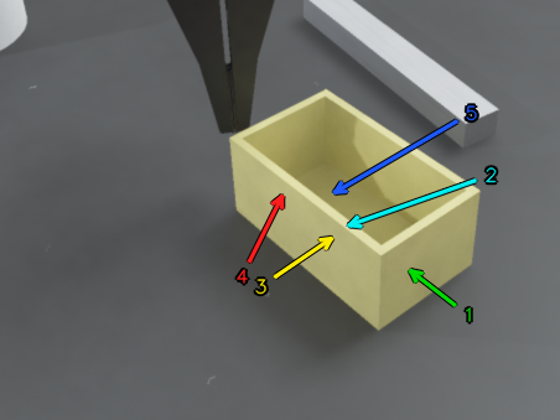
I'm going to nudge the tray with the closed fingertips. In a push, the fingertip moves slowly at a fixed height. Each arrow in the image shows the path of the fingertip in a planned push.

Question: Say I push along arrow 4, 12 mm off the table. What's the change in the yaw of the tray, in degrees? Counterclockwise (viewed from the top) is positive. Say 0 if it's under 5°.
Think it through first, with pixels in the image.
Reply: The push goes from (249, 261) to (281, 196).
In the image, it goes mostly up.
The center of mass is at (350, 208). Projected to the push's height, it's at (350, 218).
The push's line passes left of the center of mass.
Pushing up, left of the center of mass, turns it clockwise.
Answer: -26
